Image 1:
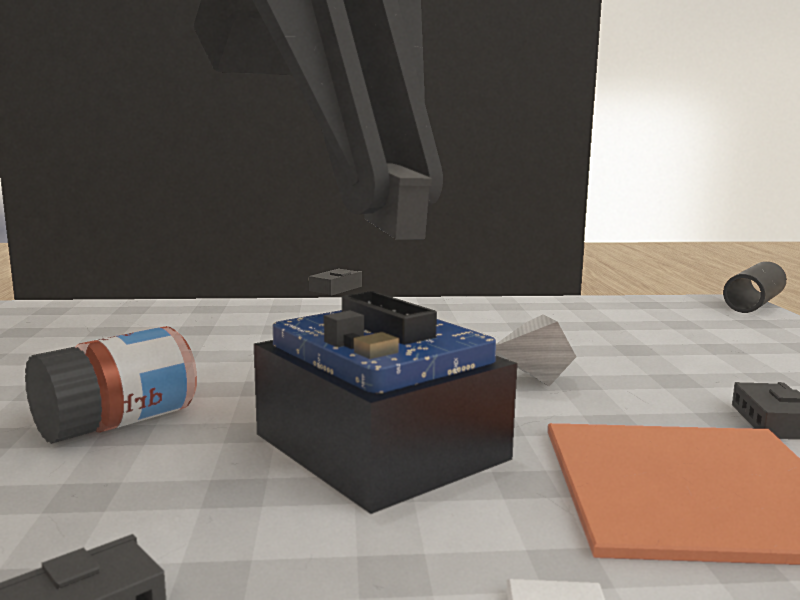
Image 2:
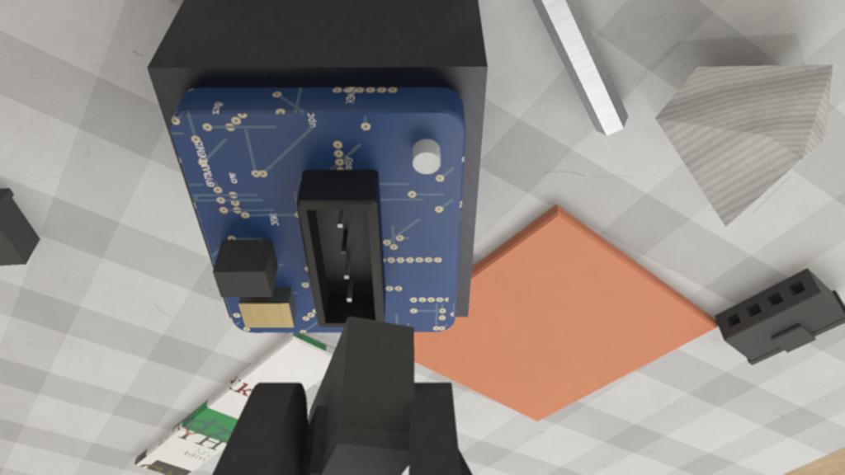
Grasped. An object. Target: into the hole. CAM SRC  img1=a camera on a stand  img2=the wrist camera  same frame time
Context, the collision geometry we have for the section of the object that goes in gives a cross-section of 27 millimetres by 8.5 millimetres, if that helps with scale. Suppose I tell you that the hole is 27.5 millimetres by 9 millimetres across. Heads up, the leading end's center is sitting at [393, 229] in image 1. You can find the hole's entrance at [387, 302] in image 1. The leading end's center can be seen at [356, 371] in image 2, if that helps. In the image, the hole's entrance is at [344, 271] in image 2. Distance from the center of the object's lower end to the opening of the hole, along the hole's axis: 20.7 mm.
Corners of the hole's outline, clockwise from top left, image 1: [347, 295], [371, 291], [430, 310], [405, 315]
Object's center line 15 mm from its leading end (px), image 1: [396, 176]
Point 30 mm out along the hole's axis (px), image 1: [388, 197]
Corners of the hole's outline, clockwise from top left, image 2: [306, 210], [367, 209], [376, 323], [325, 323]
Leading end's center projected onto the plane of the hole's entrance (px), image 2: [365, 262]
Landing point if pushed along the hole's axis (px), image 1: [392, 299]
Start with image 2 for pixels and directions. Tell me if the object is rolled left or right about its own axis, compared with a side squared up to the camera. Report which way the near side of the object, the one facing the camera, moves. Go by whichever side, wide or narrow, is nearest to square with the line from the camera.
Right
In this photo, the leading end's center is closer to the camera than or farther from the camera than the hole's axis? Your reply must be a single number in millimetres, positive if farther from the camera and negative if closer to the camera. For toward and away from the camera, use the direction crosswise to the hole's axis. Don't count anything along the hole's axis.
-2.7
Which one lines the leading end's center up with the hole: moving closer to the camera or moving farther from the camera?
Farther
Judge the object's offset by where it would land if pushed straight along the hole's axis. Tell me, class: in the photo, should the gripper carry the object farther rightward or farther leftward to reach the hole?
It should carry it farther leftward.
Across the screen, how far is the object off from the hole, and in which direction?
3.2 mm to the right
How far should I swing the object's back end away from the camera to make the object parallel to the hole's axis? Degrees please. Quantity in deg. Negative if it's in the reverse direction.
-5
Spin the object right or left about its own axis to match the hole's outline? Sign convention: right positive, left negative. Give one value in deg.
-17
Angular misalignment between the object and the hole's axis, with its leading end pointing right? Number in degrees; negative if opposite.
-1
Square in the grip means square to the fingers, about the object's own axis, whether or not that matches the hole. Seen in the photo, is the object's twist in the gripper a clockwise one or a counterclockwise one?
It's a clockwise twist.
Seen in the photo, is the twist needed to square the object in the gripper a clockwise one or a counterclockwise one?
It's a counterclockwise twist.
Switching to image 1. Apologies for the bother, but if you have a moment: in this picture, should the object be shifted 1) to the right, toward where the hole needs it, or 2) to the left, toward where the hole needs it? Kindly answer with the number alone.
2
